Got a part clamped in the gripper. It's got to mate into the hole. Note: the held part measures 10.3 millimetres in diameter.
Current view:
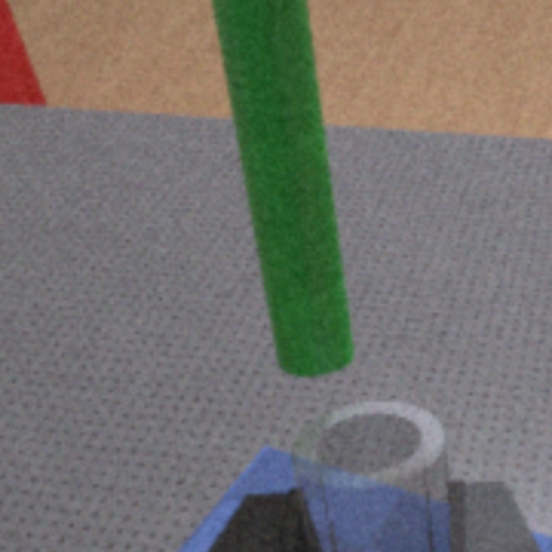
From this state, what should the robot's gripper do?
Shift the part 5 mm right and 18 mm closer to the camera. Then guide it straight in.
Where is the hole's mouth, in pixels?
(368, 442)
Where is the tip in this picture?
(316, 358)
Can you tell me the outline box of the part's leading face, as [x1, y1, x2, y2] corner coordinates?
[278, 340, 354, 377]
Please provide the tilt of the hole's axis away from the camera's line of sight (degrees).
56°
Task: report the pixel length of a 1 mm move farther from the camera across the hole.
4.6
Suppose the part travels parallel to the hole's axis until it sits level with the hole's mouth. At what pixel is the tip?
(319, 375)
